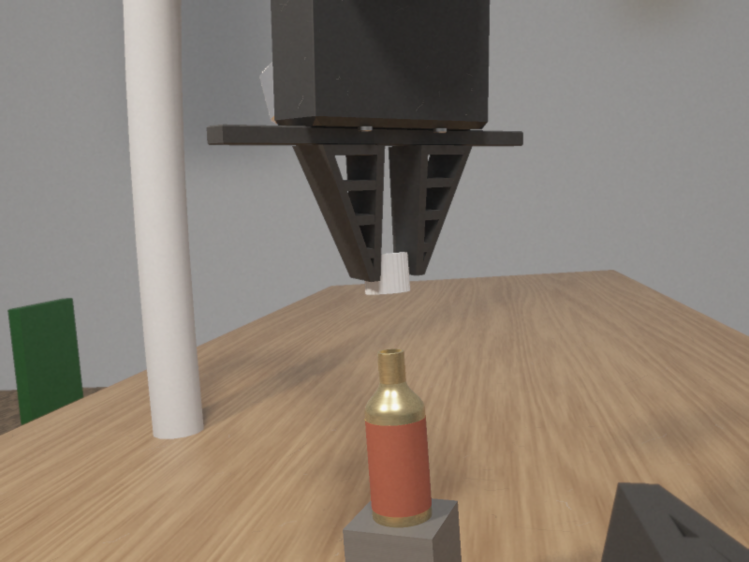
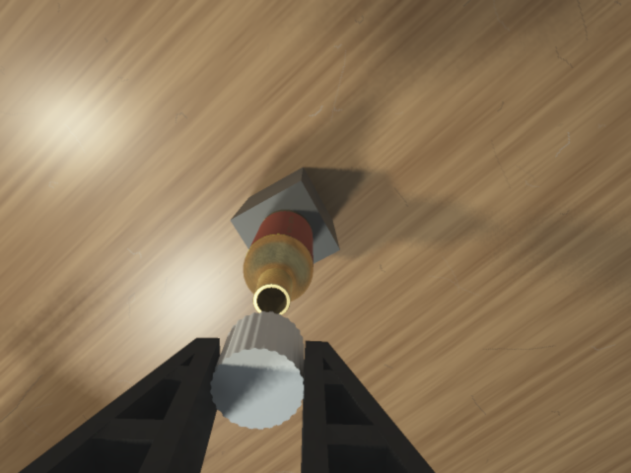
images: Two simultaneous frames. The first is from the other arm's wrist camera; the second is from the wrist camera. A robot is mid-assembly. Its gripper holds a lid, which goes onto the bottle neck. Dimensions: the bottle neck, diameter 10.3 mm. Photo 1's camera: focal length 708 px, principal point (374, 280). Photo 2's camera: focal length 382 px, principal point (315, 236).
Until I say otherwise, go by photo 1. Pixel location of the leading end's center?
(387, 292)
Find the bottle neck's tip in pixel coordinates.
(390, 351)
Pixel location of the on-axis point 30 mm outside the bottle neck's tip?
(385, 272)
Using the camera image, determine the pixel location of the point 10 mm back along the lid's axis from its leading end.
(385, 265)
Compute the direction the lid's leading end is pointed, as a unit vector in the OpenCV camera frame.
[0.08, 1.00, 0.05]
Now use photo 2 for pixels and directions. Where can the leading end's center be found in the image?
(265, 347)
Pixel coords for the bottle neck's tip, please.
(271, 301)
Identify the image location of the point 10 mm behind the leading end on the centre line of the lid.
(260, 374)
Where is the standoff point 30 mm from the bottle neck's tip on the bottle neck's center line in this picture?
(257, 368)
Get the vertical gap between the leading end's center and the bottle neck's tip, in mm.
22.4 mm
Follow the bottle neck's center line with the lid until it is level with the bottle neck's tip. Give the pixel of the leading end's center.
(274, 301)
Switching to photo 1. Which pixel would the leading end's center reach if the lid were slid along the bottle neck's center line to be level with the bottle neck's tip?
(392, 350)
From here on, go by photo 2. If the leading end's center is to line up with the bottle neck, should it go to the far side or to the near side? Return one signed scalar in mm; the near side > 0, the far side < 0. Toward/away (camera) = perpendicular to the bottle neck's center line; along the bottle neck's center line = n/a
-0.2
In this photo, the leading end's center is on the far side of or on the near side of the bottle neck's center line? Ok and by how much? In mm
near side, 0.2 mm
